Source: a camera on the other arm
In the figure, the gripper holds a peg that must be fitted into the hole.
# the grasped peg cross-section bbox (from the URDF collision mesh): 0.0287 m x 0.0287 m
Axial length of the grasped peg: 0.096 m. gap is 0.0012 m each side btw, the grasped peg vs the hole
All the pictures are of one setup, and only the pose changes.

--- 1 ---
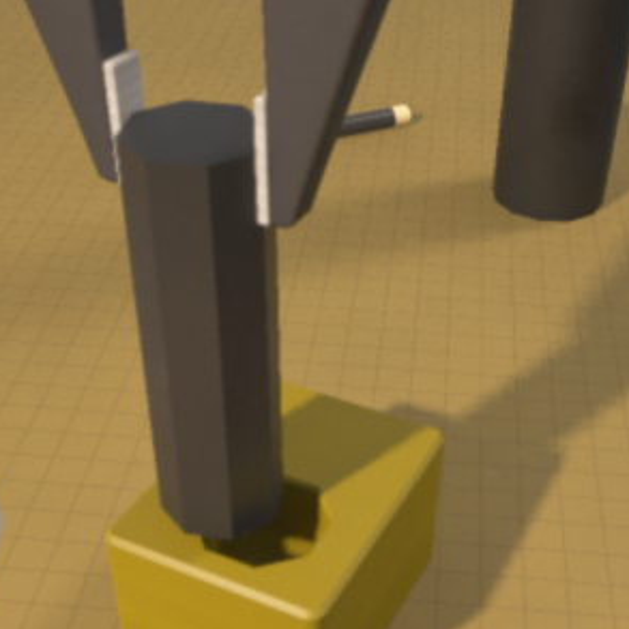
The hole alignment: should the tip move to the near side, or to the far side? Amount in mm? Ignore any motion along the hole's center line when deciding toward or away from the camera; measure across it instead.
Near side, 6 mm

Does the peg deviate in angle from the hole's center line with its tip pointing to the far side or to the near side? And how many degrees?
0 degrees

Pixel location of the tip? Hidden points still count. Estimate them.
(222, 497)

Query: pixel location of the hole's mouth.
(263, 517)

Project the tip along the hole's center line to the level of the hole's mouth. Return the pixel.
(223, 502)

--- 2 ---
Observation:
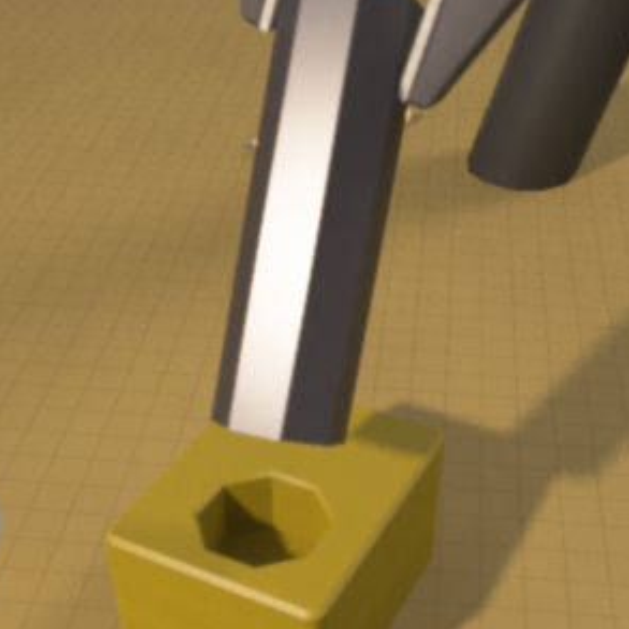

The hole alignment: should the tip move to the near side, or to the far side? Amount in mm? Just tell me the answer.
Far side, 5 mm

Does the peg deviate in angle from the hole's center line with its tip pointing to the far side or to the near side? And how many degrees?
Near side, 32 degrees

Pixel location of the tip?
(278, 432)

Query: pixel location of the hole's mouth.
(263, 517)

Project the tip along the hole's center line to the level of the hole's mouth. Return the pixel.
(280, 530)
